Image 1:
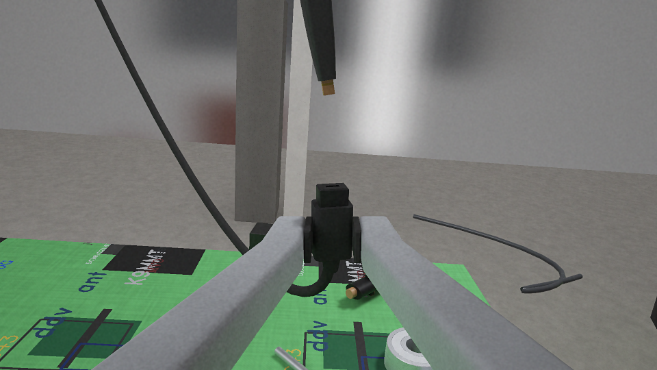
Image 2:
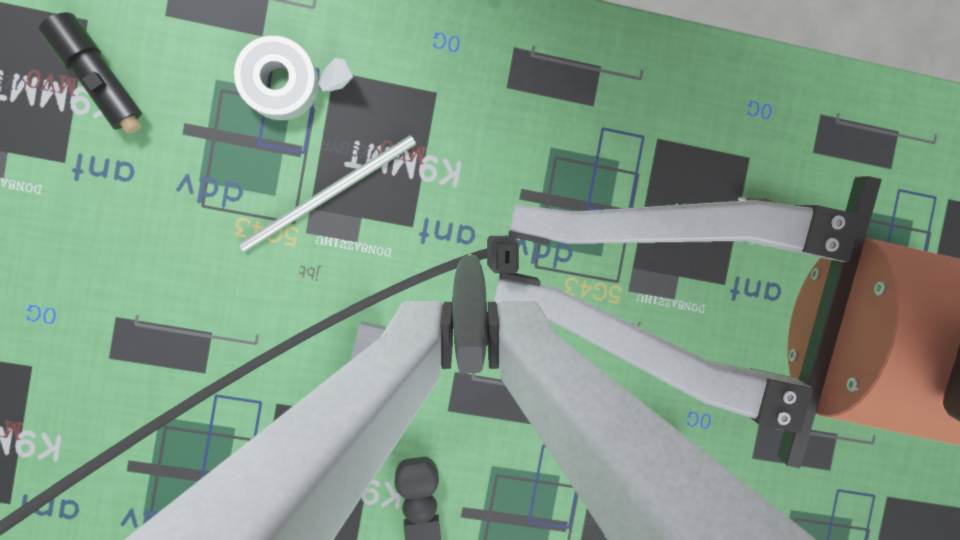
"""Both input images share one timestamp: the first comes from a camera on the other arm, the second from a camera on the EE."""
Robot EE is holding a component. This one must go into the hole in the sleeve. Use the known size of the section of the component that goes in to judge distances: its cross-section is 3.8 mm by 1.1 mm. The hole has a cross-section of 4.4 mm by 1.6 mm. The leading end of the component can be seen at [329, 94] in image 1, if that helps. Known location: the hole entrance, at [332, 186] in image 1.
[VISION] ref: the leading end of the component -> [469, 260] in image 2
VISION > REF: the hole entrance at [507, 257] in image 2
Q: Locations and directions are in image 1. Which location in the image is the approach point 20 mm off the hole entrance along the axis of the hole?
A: [333, 124]

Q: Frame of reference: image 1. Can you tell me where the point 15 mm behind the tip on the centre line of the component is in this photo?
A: [322, 47]

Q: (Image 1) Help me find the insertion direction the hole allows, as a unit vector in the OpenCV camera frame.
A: [-0.02, 0.95, 0.31]

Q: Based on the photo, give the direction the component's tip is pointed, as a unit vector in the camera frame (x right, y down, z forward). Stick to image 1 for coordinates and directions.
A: [0.14, 0.95, 0.28]

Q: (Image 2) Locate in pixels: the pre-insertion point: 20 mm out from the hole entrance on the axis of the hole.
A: [515, 262]

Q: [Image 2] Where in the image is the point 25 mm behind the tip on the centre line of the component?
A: [470, 282]

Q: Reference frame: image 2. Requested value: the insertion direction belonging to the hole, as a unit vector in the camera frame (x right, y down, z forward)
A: [-0.09, -0.11, 0.99]

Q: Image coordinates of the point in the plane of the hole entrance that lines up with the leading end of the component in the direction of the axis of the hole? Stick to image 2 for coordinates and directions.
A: [464, 253]

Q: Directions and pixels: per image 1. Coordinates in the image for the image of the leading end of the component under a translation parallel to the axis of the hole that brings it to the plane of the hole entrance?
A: [327, 173]

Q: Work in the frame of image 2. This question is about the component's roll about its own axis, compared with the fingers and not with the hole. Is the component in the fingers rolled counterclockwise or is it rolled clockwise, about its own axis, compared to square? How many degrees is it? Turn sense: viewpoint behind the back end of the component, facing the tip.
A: 3.1° counterclockwise

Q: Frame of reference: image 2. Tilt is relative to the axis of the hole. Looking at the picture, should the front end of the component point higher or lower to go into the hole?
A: lower

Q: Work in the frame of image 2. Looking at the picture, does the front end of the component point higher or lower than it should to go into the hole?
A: higher

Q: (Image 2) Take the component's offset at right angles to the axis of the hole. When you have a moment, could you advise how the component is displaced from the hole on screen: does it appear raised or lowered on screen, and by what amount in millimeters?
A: Raised, 2 mm

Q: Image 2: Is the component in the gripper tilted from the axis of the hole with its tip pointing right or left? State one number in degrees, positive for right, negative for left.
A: 3.6

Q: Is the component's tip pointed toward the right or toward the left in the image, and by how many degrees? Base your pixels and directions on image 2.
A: Toward the right, 3.6°
